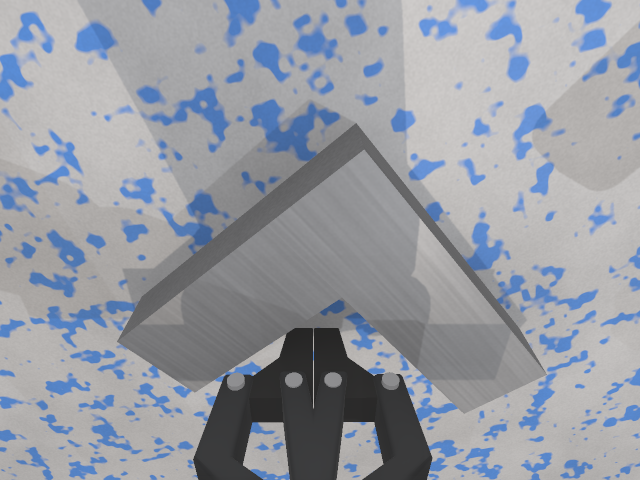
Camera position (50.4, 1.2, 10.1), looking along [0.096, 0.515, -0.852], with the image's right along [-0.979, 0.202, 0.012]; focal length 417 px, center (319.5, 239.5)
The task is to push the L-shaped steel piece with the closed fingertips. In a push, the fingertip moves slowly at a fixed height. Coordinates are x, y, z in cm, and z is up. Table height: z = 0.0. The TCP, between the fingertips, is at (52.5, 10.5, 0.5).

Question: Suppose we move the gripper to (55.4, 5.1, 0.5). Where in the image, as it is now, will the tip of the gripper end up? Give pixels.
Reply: (156, 207)

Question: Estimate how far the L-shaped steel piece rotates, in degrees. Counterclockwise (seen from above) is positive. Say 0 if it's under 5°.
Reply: -45

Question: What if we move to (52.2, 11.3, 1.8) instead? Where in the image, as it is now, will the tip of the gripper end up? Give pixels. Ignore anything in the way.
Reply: (326, 389)

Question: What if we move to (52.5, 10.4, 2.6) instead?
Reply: (311, 390)
